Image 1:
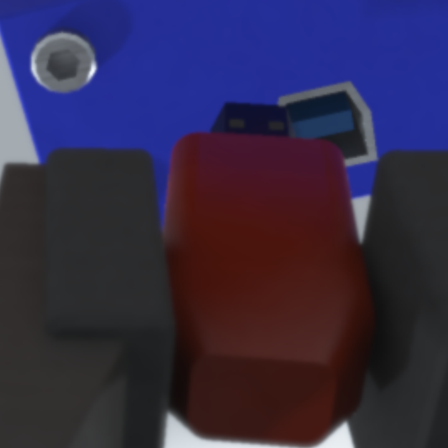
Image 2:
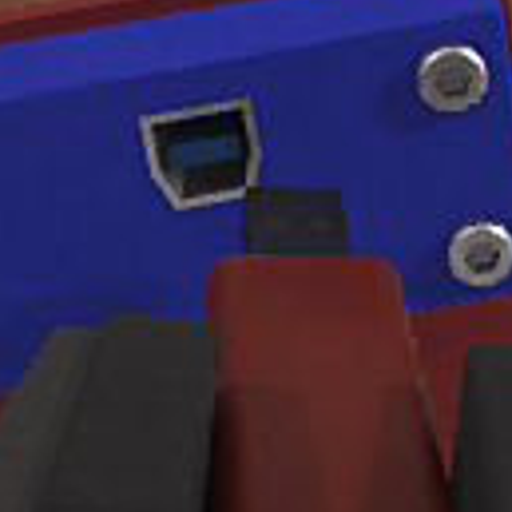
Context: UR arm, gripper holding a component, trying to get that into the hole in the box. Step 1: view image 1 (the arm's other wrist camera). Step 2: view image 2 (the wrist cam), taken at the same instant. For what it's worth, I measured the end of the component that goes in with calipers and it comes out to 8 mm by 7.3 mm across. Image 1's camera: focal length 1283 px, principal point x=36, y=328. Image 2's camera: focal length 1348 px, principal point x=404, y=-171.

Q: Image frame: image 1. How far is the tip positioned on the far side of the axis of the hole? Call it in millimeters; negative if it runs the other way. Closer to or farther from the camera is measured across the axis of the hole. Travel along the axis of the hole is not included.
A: -4.8

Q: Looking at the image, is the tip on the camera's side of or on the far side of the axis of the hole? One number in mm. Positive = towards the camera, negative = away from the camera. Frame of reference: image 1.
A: +4.8

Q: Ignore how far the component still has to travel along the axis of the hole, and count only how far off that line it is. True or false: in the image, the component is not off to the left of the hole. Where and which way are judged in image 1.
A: False

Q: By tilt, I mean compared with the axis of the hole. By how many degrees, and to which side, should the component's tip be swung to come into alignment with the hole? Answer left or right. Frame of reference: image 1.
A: 3 degrees, left

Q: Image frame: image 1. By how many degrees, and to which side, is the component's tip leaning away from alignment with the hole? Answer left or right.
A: 3 degrees, right

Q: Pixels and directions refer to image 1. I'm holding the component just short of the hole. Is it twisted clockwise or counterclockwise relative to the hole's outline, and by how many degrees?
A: Clockwise, 16 degrees.

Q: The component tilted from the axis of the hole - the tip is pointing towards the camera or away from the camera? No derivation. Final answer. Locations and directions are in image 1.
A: away
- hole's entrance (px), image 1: x=321, y=130
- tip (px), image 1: x=251, y=139
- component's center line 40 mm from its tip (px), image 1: x=258, y=357
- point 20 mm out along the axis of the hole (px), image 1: x=351, y=234
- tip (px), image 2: x=288, y=223
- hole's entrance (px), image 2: x=204, y=155
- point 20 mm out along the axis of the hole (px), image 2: x=186, y=269
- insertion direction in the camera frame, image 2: [-0.08, -0.19, 0.98]
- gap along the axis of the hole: 7.1 mm
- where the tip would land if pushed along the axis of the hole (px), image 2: x=288, y=186
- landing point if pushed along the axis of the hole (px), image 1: x=245, y=106

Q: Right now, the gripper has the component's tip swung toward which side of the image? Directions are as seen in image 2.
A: Left
